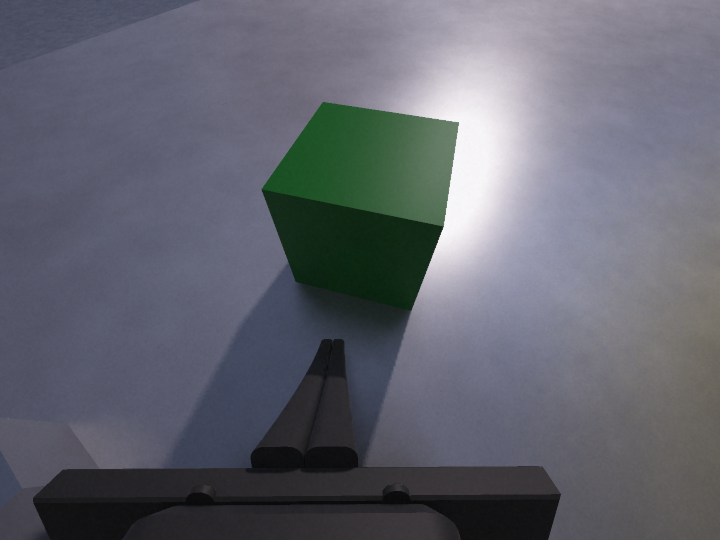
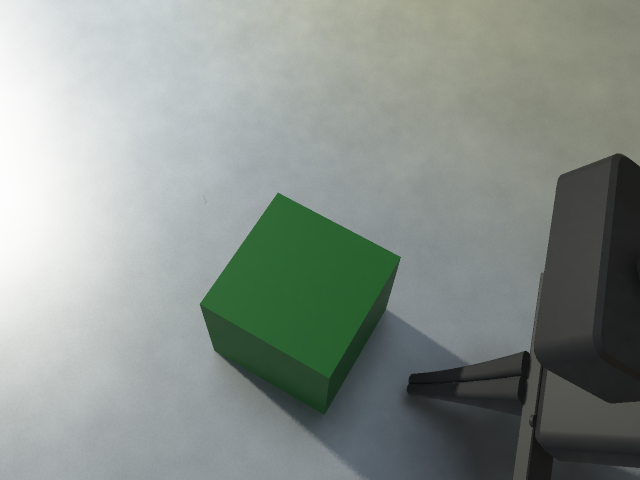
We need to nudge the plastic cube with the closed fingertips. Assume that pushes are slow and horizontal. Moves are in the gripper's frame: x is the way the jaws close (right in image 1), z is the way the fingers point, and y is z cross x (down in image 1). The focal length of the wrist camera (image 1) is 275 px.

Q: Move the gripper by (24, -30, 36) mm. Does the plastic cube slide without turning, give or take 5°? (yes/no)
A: no

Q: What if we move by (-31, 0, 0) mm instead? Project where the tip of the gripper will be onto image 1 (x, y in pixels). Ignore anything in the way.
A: (257, 343)

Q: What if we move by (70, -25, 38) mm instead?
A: (471, 261)
